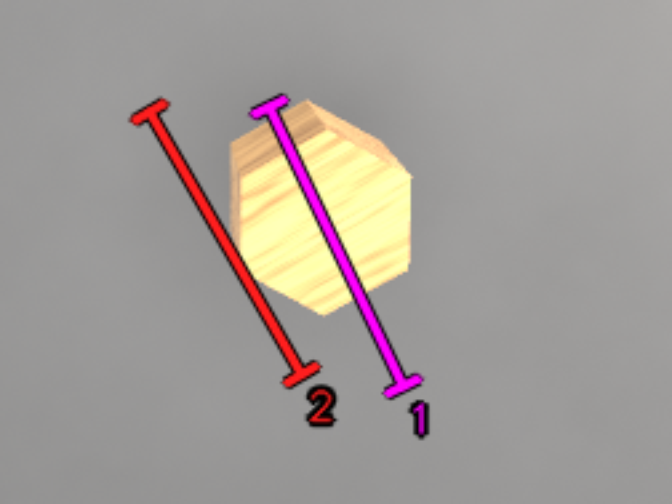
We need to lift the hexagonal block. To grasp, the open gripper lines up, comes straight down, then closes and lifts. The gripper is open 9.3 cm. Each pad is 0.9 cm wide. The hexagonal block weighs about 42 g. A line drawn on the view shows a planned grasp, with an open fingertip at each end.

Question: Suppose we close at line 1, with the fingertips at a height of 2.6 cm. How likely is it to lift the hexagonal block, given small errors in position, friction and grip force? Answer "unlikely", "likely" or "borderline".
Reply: likely
